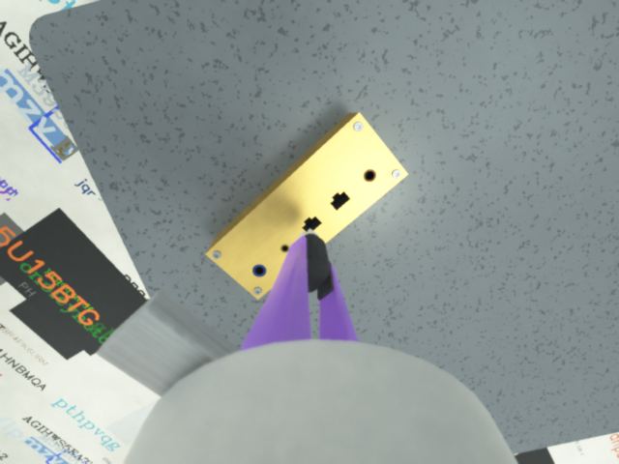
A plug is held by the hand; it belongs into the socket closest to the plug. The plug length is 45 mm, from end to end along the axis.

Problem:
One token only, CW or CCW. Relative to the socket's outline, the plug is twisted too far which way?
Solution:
CCW
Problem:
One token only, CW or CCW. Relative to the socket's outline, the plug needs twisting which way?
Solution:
CW
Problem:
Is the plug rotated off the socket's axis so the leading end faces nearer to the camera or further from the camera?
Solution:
further
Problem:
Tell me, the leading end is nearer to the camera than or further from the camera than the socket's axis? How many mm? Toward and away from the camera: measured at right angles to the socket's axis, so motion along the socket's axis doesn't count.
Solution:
1 mm nearer
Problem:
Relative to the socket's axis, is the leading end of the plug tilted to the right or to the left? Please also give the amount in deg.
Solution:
1° right
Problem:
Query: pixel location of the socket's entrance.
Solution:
(312, 225)
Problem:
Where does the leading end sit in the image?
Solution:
(308, 239)
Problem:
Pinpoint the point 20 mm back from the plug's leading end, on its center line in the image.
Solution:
(309, 252)
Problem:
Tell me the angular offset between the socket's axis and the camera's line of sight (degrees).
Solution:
20
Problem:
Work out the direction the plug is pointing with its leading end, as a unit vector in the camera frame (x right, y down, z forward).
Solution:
[-0.03, -0.31, 0.95]
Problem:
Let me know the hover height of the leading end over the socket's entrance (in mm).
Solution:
23
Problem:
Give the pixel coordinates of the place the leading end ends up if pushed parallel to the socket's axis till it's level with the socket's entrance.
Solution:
(306, 225)
